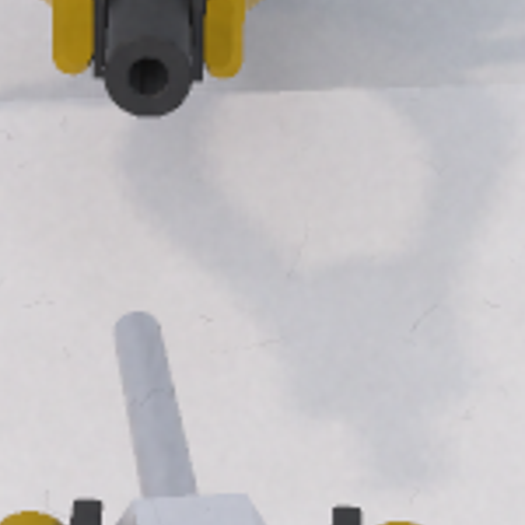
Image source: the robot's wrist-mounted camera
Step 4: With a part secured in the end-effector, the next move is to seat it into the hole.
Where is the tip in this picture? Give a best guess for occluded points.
[136, 329]
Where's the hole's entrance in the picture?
[148, 77]
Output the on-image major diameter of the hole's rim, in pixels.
40
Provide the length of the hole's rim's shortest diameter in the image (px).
38
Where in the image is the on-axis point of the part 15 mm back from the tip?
[154, 418]
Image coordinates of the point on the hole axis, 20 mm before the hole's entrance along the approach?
[147, 138]
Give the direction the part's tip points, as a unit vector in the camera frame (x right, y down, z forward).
[-0.21, -0.36, 0.91]
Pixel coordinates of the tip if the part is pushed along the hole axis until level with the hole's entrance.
[141, 85]
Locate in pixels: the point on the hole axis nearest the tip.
[145, 319]
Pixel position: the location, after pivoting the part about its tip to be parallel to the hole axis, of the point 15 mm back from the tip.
[134, 417]
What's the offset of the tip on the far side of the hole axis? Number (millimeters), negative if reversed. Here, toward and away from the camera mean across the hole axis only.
0.9
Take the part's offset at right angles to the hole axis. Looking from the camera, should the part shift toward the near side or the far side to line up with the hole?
Near side
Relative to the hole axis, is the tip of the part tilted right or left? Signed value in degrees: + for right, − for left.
-6
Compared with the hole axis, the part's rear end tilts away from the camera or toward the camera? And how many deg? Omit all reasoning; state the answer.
0°
